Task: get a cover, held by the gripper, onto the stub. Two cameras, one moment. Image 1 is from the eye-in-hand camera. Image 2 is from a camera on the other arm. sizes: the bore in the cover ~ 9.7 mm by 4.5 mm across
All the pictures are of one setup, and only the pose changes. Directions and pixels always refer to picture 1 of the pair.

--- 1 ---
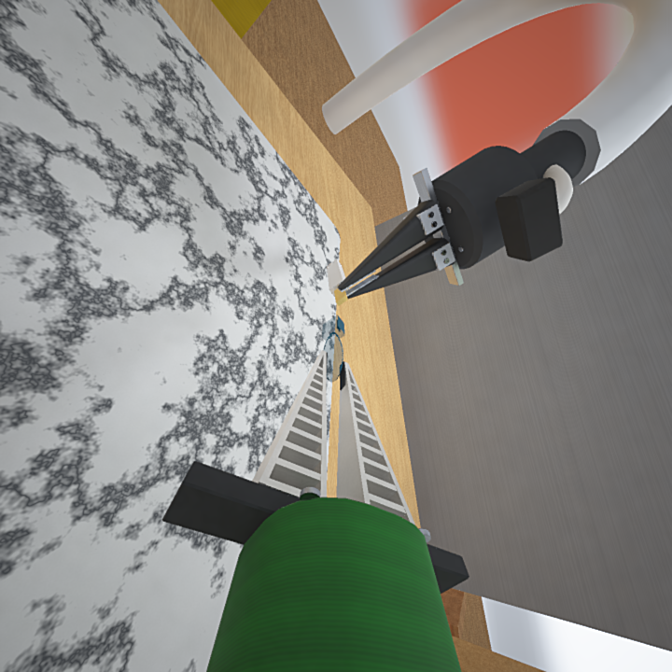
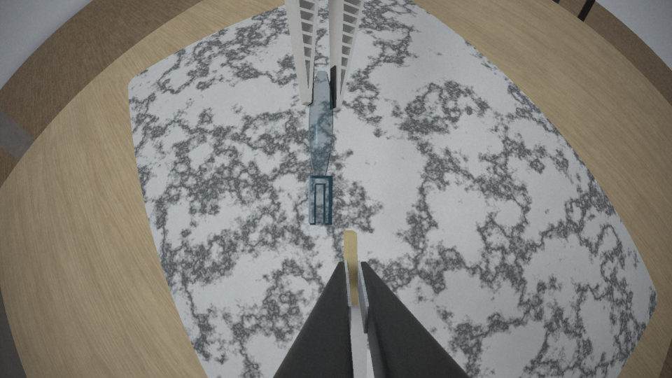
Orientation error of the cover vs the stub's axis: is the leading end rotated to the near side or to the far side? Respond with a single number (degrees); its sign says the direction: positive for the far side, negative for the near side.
1

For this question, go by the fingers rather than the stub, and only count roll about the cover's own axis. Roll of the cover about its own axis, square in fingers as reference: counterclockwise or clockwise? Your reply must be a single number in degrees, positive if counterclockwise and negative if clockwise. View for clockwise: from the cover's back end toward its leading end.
-22

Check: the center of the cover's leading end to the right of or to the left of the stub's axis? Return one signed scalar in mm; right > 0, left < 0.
-9.8

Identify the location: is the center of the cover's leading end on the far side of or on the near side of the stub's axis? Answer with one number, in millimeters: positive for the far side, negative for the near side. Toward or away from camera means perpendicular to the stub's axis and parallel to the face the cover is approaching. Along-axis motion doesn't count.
18.2

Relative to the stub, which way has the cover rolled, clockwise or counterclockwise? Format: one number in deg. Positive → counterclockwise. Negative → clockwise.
0

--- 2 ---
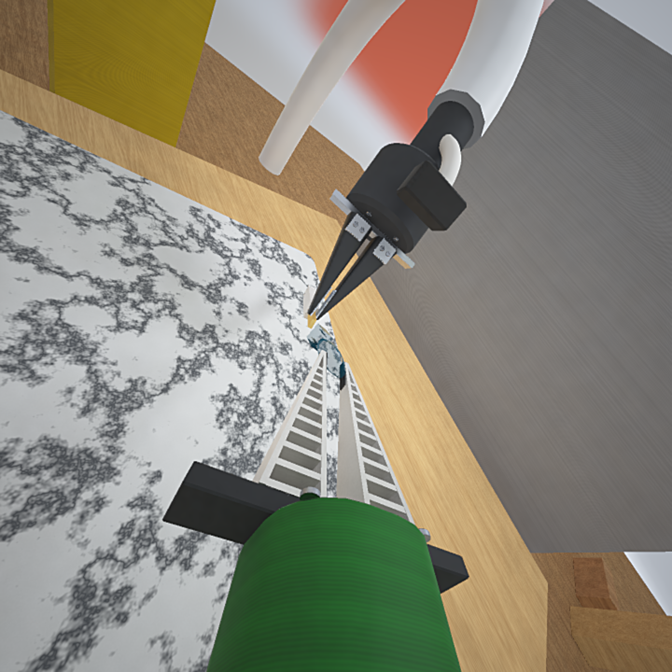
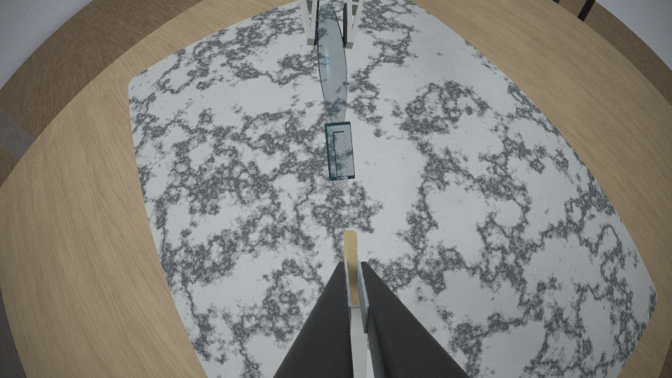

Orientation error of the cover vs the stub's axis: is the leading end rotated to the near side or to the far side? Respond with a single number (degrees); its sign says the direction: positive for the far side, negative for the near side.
4

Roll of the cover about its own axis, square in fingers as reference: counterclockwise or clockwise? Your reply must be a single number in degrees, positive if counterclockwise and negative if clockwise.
-10

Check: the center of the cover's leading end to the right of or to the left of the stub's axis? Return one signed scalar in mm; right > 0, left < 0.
3.2

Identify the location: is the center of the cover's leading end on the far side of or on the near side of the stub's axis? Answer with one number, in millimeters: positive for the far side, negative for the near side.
0.4

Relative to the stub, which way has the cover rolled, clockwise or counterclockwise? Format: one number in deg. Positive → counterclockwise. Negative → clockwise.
-11

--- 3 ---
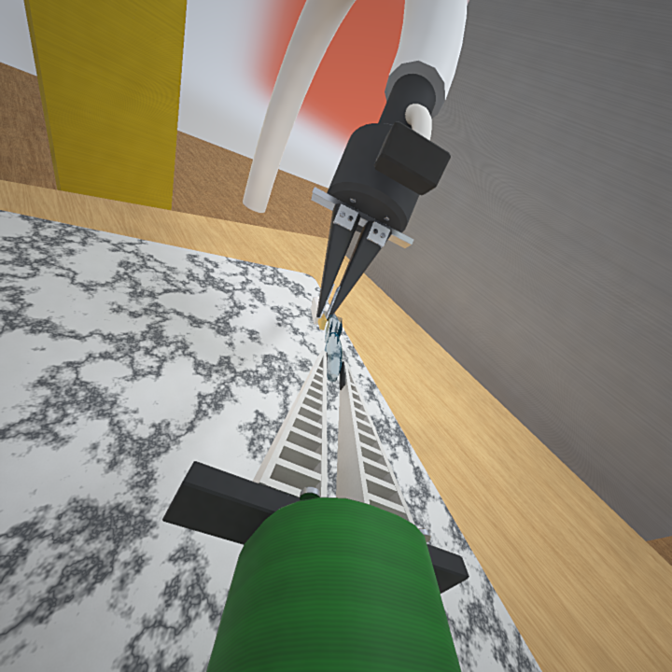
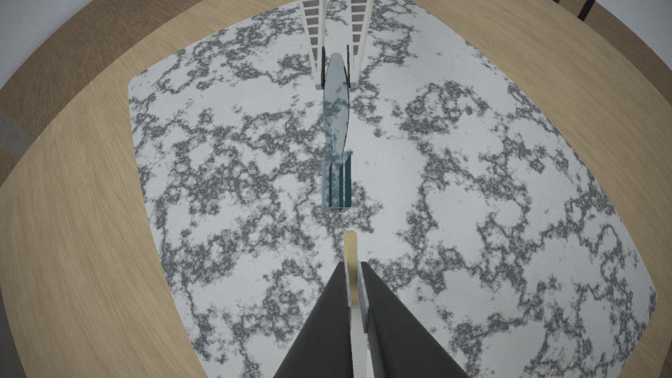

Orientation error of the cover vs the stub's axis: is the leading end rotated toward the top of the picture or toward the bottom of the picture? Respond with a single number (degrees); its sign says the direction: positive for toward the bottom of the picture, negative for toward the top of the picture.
-11

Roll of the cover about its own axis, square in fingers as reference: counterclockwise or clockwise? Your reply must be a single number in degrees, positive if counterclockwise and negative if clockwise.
14

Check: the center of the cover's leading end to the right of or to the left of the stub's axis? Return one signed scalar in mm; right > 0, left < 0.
8.0

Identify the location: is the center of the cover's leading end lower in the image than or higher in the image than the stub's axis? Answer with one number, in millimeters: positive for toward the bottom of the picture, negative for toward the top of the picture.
-3.0

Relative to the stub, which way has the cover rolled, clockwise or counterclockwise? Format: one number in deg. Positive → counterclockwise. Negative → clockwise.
0

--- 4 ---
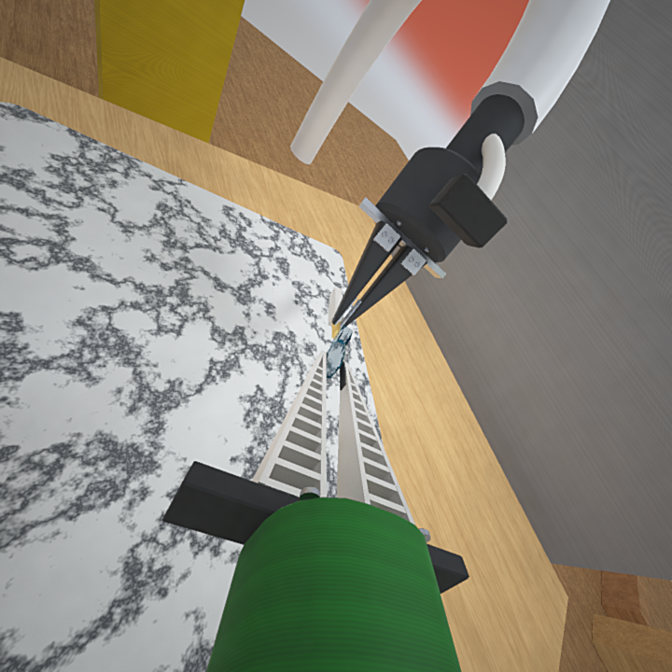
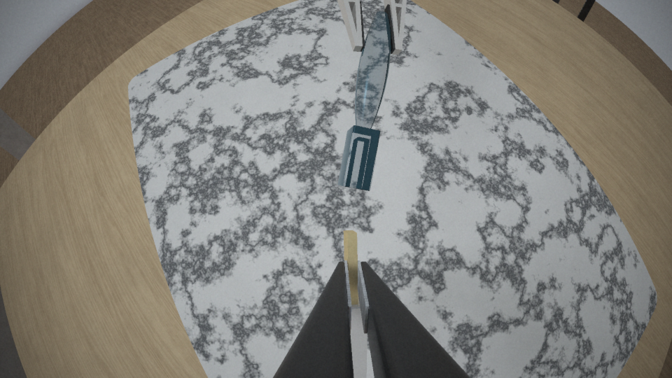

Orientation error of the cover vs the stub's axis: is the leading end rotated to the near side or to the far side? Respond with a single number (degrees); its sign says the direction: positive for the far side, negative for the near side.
9

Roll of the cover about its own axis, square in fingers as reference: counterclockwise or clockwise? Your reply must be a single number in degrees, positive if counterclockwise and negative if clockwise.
0

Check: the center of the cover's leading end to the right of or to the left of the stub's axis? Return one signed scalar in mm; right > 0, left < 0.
6.8

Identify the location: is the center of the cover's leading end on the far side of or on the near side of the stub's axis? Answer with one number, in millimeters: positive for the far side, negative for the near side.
-9.4

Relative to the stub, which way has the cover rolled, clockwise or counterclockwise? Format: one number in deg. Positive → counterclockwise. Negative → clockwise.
-1

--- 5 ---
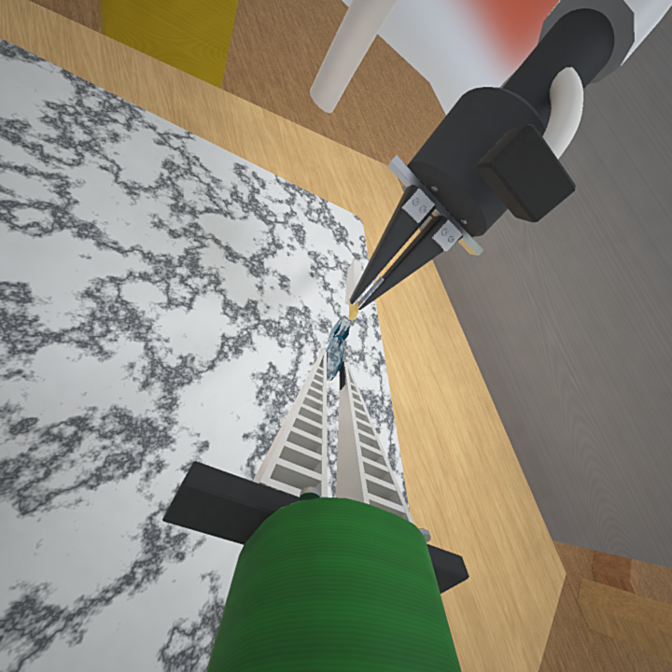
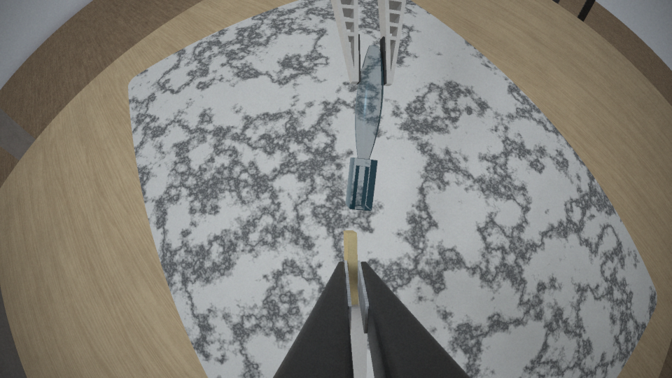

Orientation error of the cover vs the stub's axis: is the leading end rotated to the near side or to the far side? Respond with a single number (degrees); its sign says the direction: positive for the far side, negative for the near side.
10

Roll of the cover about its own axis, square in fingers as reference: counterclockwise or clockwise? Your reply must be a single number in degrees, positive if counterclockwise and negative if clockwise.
-3

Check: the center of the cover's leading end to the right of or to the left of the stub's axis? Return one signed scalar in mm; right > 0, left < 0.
-10.6

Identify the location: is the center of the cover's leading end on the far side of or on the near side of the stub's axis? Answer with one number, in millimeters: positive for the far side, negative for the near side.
6.2

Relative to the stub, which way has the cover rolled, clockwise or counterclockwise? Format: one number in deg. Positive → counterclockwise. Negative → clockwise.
-3
